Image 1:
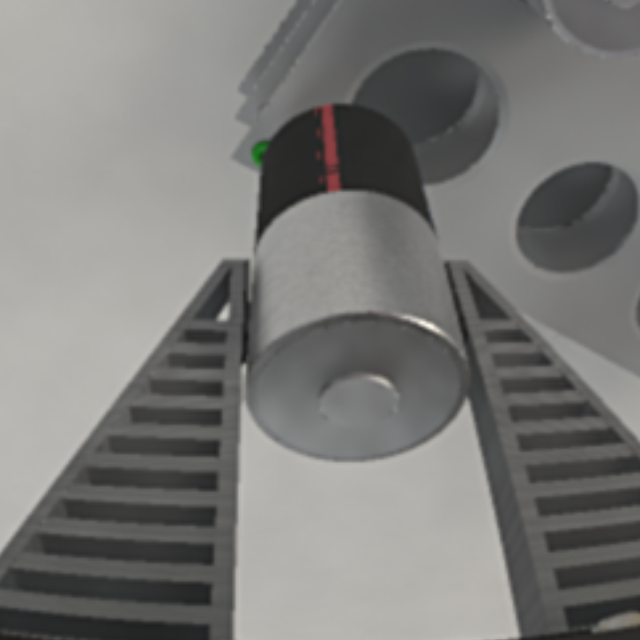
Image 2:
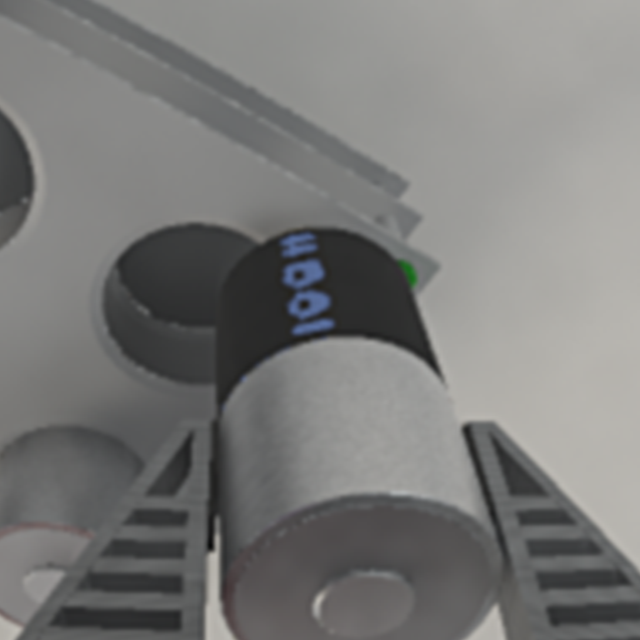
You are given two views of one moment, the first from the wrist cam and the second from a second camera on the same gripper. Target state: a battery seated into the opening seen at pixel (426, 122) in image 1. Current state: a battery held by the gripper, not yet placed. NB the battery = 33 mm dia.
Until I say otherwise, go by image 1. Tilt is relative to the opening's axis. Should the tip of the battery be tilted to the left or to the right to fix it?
The tip should be tilted to the left.
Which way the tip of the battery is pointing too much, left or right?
It points too much to the right.
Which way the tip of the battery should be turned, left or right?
It should be turned to the left.
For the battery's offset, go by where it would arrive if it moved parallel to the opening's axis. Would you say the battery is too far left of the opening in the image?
Yes
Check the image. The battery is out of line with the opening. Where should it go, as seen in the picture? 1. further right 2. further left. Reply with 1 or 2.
1
